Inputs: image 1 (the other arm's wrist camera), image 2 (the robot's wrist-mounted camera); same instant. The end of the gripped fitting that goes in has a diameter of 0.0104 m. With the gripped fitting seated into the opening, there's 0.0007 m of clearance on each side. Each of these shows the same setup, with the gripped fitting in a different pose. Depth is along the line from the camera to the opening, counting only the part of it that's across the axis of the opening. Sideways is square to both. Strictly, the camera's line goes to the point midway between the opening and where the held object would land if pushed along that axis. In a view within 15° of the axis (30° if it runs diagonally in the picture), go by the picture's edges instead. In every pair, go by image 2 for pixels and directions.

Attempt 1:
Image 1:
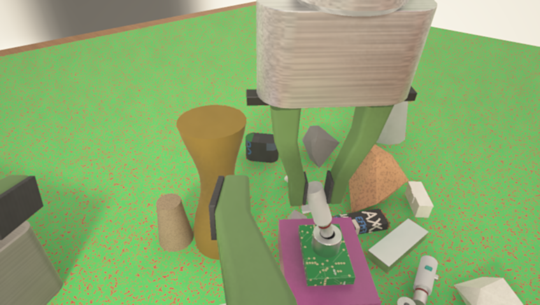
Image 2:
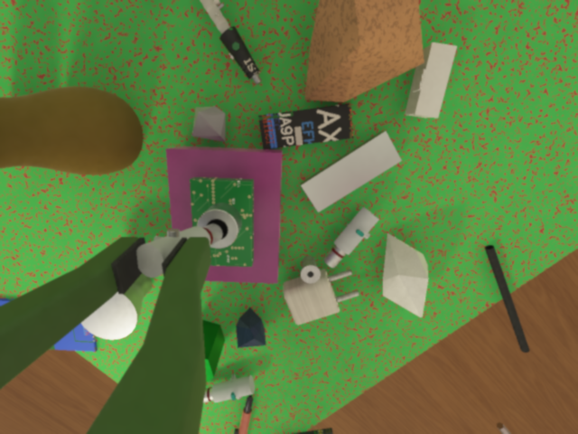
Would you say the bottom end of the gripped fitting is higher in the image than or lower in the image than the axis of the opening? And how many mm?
Lower, 1.2 mm
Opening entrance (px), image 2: (217, 229)
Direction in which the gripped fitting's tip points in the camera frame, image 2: [0.31, -0.18, 0.93]

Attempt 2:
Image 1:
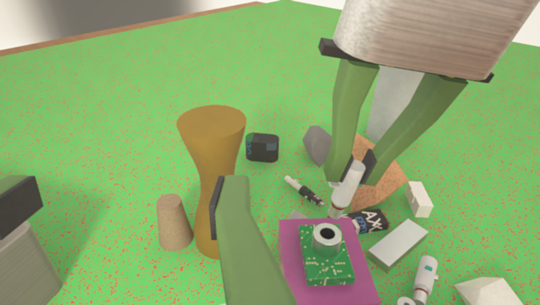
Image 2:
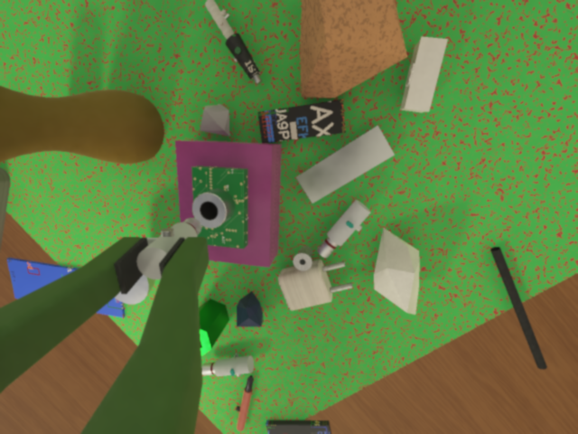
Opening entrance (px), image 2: (208, 210)
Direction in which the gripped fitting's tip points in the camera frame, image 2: [0.00, -0.28, 0.96]

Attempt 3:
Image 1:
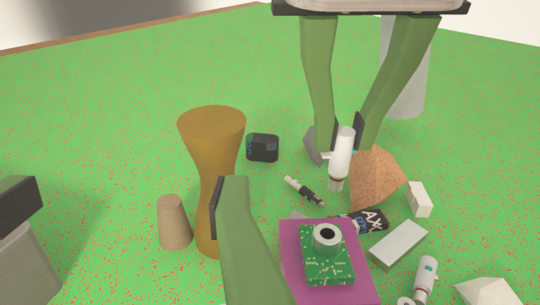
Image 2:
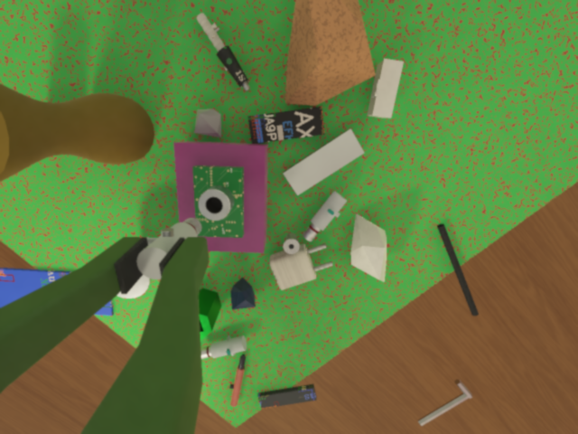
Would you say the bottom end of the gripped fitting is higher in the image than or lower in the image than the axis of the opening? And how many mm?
0.0 mm
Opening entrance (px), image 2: (214, 205)
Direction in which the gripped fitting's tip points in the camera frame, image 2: [0.00, -0.28, 0.96]

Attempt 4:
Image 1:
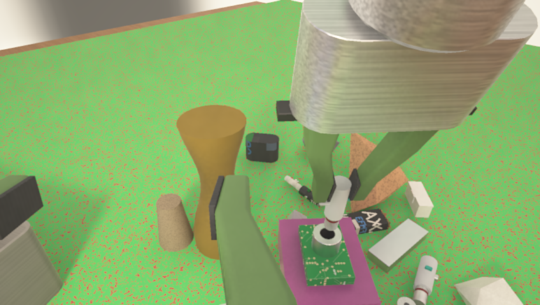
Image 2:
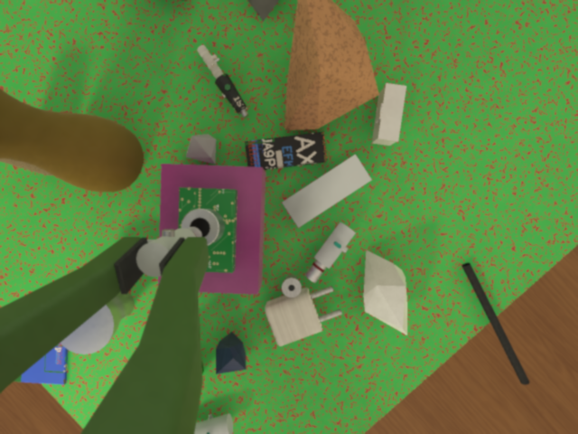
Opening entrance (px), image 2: (199, 227)
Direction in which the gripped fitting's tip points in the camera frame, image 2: [0.00, -0.14, 0.99]
